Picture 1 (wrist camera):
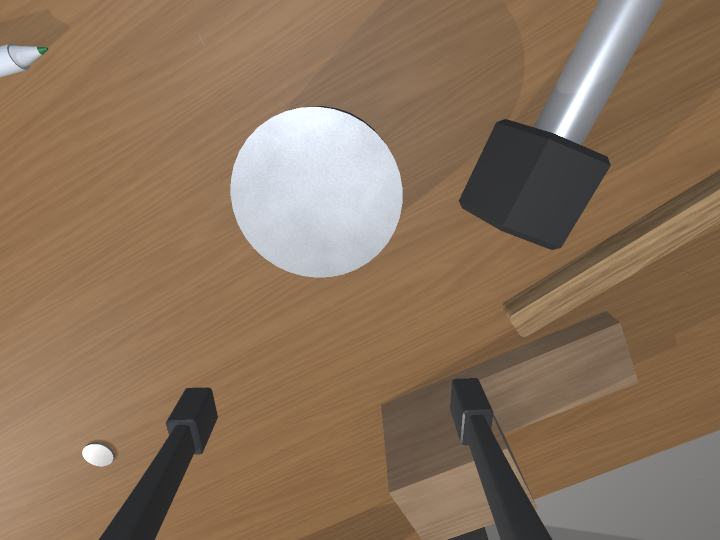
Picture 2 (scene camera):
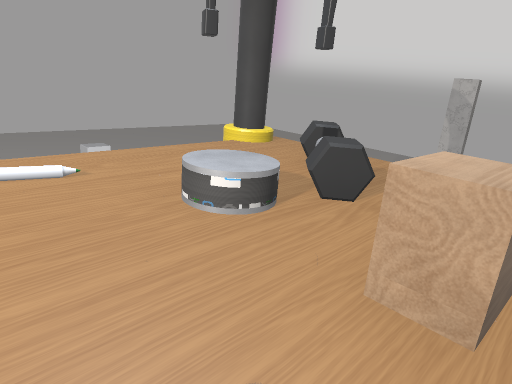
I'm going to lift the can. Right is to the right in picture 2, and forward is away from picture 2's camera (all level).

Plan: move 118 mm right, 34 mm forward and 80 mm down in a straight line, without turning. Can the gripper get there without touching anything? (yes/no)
yes
